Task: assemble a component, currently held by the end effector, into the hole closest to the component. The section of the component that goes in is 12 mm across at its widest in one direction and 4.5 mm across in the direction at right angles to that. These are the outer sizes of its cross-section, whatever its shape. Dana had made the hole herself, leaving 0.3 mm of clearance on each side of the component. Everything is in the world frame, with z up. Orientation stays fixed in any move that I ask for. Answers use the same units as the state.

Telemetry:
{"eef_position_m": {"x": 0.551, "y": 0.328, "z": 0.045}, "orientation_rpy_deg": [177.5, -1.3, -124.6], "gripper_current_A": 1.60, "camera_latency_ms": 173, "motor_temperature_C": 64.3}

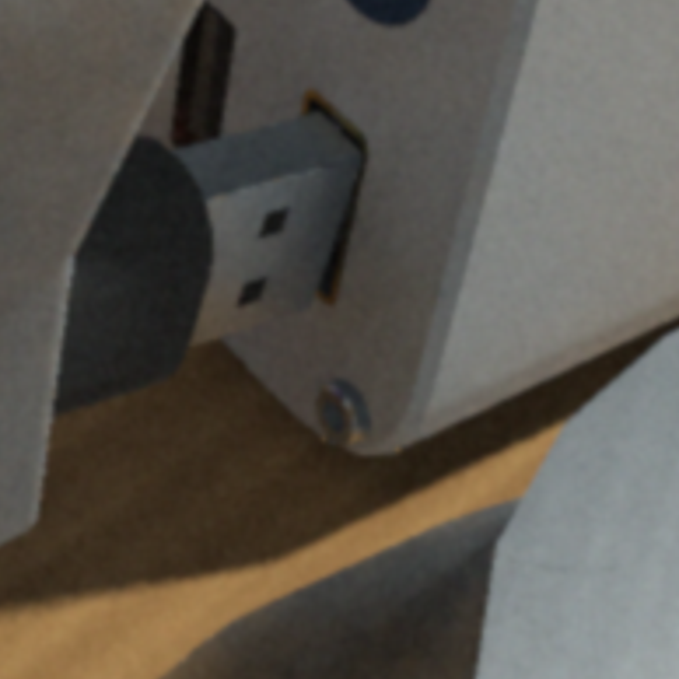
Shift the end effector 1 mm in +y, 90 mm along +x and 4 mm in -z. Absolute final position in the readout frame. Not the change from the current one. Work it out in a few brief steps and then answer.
Now at {"x": 0.551, "y": 0.328, "z": 0.045}
Move by {"x": 0.090, "y": 0.001, "z": -0.004}
x: 0.551 + 0.090 = 0.641
y: 0.328 + 0.001 = 0.329
z: 0.045 - 0.004 = 0.041
Final answer: {"x": 0.641, "y": 0.329, "z": 0.041}
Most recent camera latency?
173 ms
